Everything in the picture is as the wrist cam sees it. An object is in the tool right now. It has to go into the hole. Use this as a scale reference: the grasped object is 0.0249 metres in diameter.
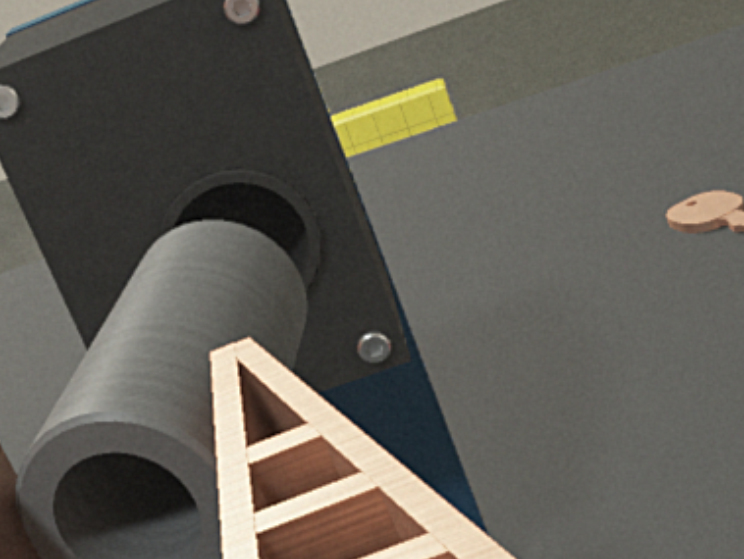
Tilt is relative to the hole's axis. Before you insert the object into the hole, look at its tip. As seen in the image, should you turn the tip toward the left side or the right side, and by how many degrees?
The left side, 9 degrees
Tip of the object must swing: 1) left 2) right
1
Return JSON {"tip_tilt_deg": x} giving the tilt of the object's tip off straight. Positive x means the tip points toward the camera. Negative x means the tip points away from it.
{"tip_tilt_deg": 4}
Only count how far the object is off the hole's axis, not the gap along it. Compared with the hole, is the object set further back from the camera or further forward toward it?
Further forward
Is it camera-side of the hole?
Yes.
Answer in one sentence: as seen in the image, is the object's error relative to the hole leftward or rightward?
Its error is leftward.
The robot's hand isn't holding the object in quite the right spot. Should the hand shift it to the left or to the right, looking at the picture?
It should shift it to the right.
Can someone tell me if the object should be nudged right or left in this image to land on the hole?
It should be nudged right.
